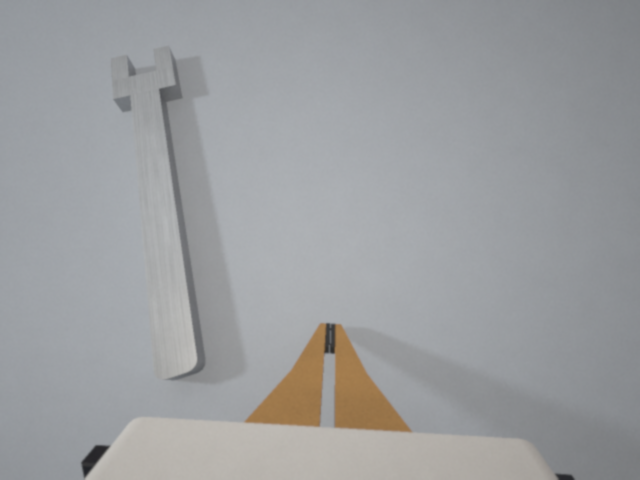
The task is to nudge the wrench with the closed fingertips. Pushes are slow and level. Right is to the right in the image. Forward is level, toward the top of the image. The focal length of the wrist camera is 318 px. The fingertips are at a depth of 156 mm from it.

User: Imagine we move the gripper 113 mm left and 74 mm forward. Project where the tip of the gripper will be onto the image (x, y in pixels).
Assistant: [138, 200]

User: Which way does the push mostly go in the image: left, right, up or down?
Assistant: left

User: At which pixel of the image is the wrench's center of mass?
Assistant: [156, 165]

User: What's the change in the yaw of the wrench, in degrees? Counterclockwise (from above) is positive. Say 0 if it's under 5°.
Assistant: -17

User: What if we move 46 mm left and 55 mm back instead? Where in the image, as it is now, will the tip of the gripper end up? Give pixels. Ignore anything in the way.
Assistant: [222, 461]
